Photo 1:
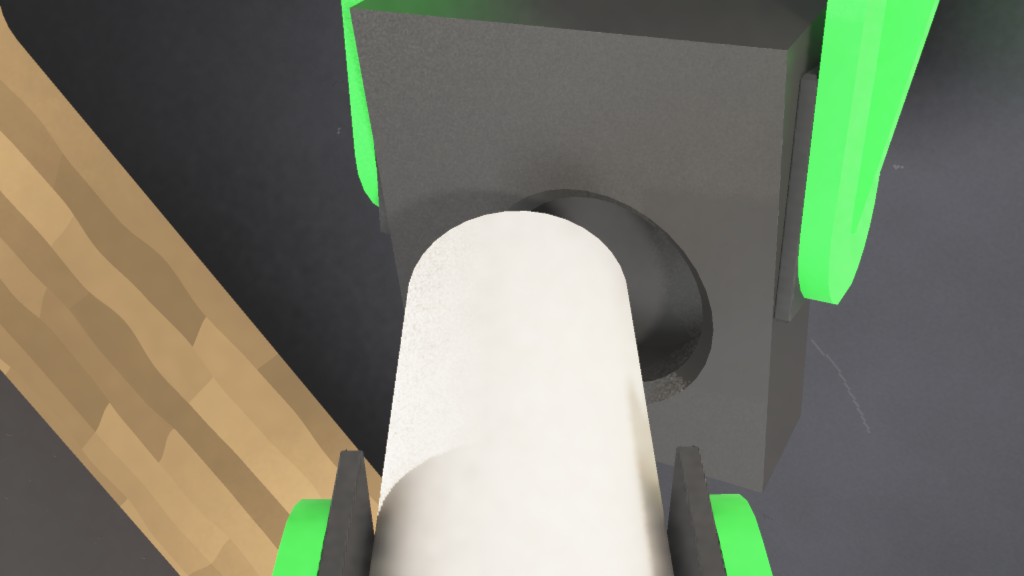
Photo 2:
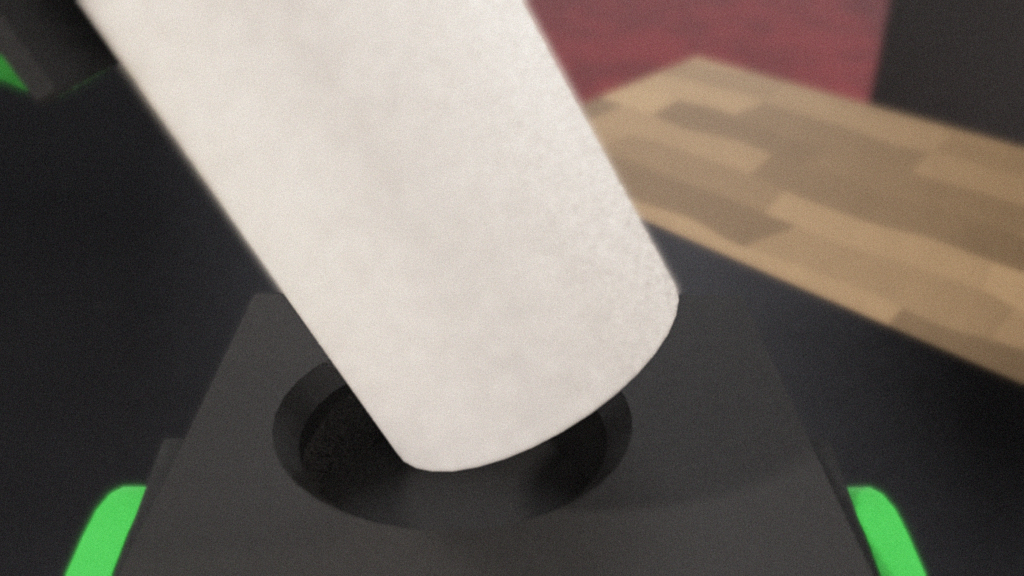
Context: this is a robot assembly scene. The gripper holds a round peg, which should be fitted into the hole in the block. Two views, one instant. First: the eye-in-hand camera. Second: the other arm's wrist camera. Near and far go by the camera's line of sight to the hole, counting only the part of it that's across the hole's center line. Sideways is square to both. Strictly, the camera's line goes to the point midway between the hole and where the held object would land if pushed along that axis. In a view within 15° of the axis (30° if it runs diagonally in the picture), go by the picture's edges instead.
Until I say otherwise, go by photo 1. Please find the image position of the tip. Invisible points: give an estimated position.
(517, 305)
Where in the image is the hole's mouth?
(592, 302)
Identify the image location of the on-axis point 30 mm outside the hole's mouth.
(461, 459)
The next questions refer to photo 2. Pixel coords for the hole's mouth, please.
(453, 413)
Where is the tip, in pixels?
(530, 358)
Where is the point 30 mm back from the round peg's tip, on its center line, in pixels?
(325, 28)
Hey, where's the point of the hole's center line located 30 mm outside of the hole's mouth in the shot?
(446, 65)
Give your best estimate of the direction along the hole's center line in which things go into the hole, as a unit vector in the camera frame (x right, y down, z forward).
[-0.01, 0.90, 0.44]
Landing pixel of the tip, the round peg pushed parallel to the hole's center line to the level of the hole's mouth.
(529, 428)
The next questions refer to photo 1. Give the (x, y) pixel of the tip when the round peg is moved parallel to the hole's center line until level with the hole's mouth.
(544, 276)
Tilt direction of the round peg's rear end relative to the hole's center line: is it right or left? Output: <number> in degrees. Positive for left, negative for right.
-25
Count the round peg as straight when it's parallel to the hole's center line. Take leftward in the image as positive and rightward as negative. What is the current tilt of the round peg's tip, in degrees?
25°
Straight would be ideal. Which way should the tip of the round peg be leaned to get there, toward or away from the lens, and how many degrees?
Toward the lens, 17°
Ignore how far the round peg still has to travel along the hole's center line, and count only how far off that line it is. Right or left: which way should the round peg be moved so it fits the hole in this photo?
right
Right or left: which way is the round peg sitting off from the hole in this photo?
left
